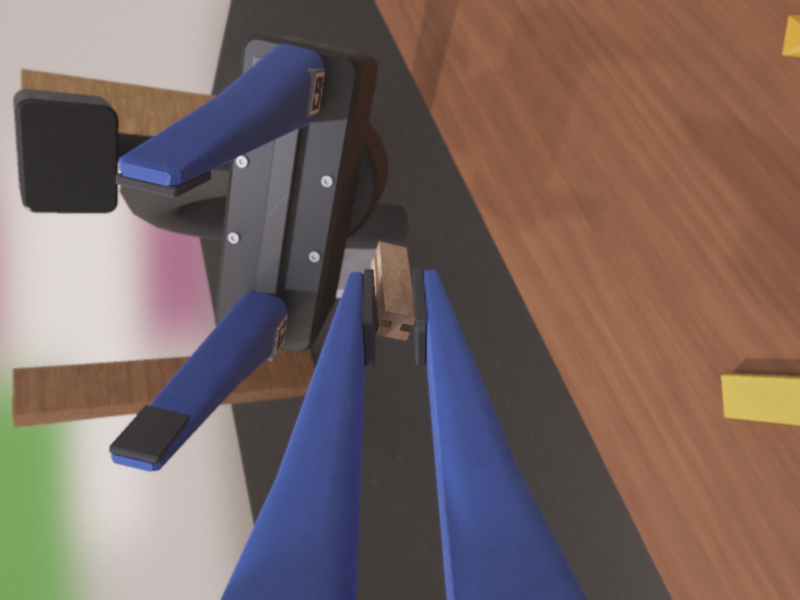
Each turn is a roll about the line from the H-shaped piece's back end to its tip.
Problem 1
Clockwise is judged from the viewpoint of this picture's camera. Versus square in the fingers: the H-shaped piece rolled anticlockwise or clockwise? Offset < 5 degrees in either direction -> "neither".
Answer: Clockwise

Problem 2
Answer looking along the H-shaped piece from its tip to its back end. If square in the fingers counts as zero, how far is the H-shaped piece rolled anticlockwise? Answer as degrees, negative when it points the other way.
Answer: 18.8

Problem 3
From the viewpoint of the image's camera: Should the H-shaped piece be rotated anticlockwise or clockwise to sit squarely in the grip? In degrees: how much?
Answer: Anticlockwise, 18.8 degrees
